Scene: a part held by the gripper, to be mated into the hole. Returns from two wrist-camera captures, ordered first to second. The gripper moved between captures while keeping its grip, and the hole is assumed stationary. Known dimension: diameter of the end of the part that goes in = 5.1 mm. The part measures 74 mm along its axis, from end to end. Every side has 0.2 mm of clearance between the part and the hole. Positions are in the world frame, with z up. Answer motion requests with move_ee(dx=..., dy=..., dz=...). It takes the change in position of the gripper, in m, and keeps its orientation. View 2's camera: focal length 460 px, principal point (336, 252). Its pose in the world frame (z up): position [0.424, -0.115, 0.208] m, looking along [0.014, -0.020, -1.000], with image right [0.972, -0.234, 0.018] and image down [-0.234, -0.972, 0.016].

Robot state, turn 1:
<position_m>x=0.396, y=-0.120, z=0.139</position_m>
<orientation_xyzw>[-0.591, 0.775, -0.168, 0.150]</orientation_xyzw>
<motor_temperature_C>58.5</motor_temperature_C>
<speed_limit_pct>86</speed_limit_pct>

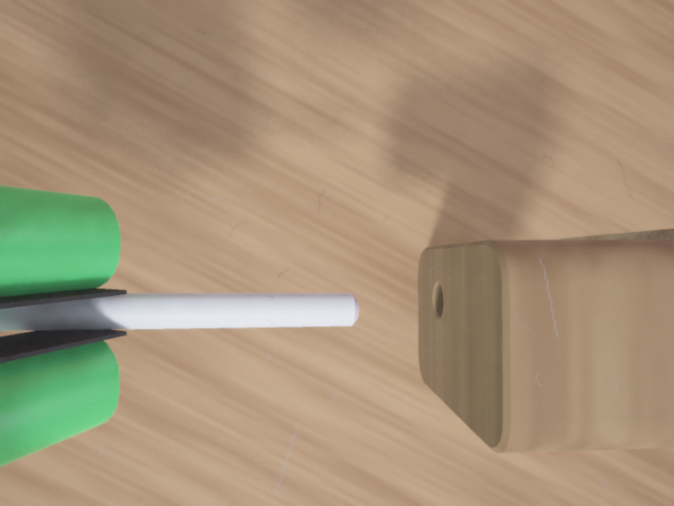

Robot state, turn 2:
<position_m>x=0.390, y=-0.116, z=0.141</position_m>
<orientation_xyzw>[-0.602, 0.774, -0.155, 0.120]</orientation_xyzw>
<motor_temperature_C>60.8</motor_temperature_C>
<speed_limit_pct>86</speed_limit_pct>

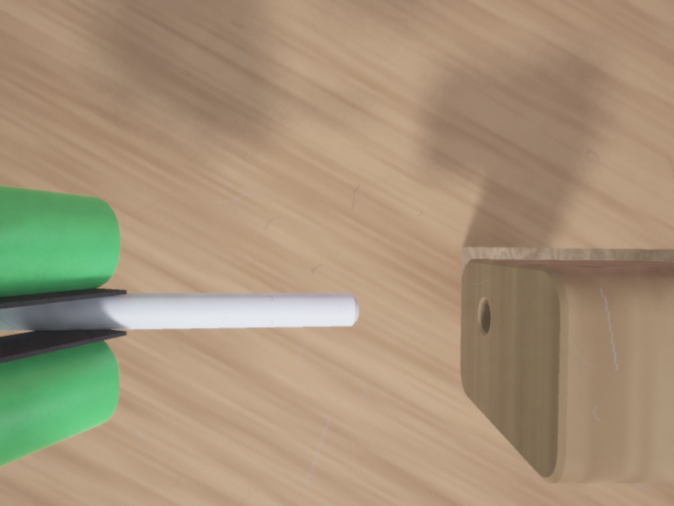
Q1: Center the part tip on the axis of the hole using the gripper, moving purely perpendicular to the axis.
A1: move_ee(dx=0.000, dy=-0.001, dz=-0.001)
